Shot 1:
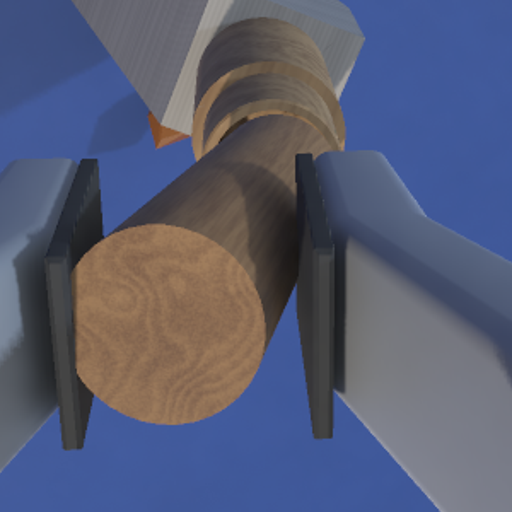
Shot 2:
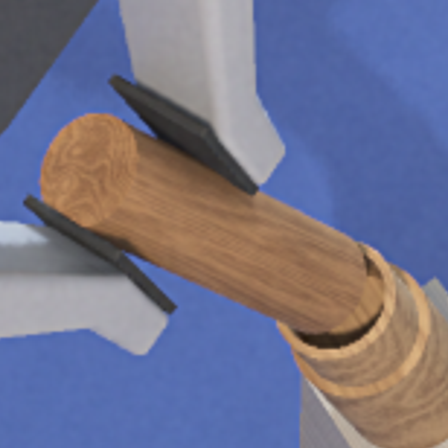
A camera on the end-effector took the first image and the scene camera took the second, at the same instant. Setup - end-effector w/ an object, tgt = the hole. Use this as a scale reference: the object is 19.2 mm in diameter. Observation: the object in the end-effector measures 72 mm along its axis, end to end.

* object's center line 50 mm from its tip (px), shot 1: (211, 261)
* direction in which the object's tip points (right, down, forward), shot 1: [0.12, -0.19, 0.97]
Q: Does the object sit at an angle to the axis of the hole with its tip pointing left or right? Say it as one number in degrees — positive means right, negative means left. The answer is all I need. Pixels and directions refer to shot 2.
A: +14
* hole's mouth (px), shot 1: (272, 168)
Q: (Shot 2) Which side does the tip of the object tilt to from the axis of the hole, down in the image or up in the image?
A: up
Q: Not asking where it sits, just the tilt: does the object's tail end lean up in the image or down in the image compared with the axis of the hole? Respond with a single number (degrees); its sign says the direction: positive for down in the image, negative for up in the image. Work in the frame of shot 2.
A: +3
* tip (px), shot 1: (277, 175)
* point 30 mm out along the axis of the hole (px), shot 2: (283, 239)
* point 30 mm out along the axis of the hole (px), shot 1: (282, 244)
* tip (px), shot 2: (320, 281)
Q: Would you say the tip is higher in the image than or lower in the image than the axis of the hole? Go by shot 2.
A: higher
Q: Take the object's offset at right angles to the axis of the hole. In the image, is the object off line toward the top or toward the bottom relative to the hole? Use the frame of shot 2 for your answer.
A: Toward the top
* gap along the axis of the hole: 6 mm
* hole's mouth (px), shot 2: (333, 298)
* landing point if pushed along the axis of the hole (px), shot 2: (330, 293)
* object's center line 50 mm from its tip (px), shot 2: (164, 206)
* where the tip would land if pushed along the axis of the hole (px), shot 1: (275, 161)
